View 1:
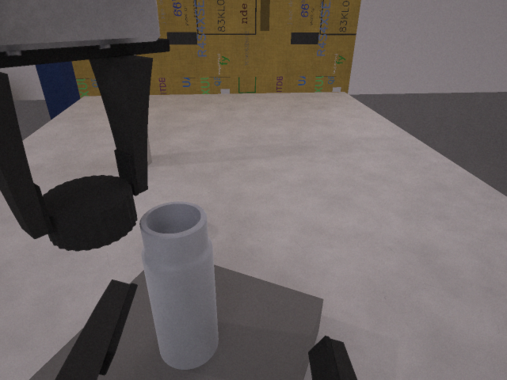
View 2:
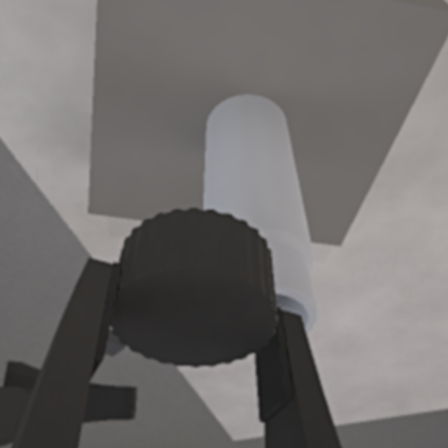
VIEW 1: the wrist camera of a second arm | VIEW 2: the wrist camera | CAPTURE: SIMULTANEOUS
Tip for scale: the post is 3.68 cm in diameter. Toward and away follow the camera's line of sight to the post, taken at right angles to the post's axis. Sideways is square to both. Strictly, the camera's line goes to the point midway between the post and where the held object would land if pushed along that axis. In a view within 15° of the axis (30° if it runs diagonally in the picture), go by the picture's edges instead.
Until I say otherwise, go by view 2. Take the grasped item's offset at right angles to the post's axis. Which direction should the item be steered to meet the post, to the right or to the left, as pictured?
It should be steered to the right.

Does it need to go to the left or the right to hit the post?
right

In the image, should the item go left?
No

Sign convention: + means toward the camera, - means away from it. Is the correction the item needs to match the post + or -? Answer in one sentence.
The correction is -.
